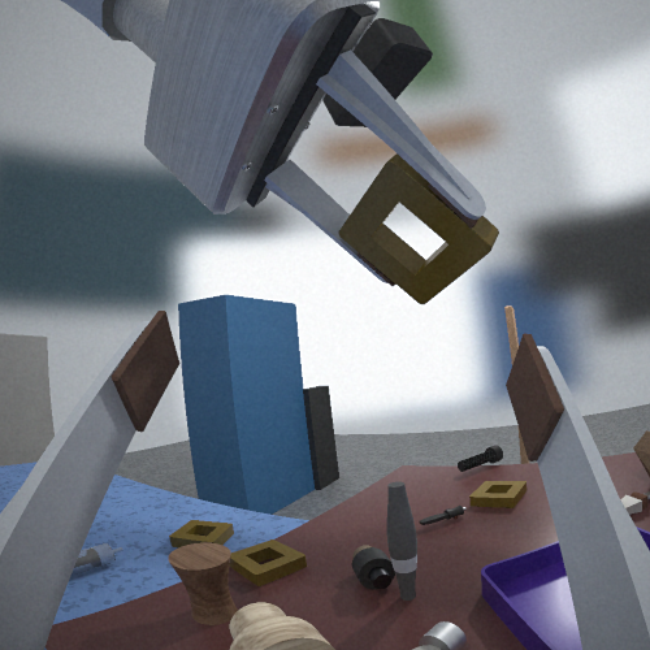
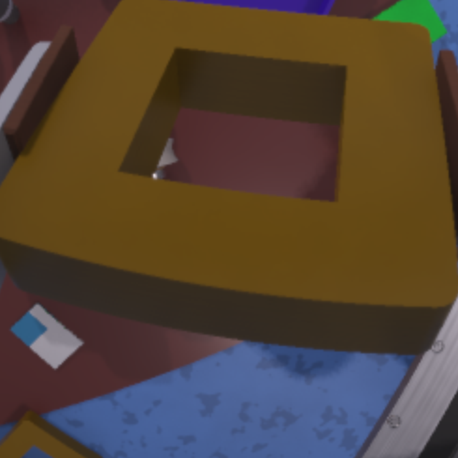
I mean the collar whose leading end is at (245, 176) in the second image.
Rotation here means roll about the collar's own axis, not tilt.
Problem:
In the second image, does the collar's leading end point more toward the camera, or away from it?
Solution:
Away
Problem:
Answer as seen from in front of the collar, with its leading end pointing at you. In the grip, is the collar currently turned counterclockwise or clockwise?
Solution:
Counterclockwise
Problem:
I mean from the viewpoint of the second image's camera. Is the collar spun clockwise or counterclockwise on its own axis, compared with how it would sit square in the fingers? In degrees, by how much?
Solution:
Clockwise, 5°
